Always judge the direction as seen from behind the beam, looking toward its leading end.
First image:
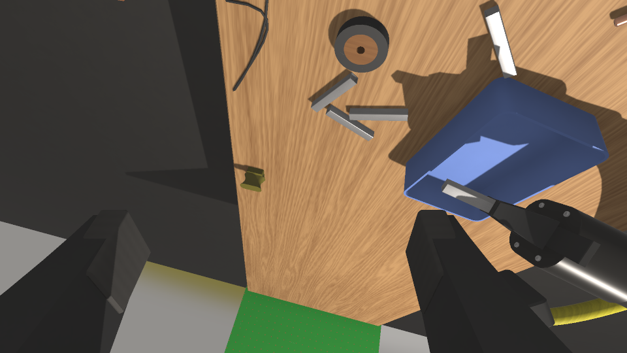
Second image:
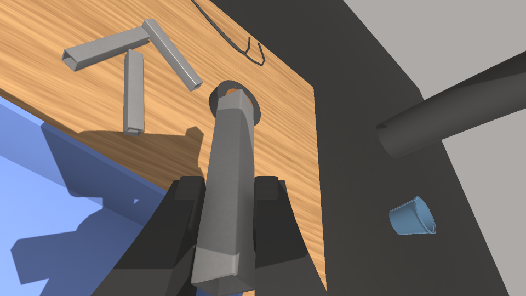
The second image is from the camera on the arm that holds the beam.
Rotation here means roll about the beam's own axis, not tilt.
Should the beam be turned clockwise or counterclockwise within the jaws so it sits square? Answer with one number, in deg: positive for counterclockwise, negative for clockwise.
-25
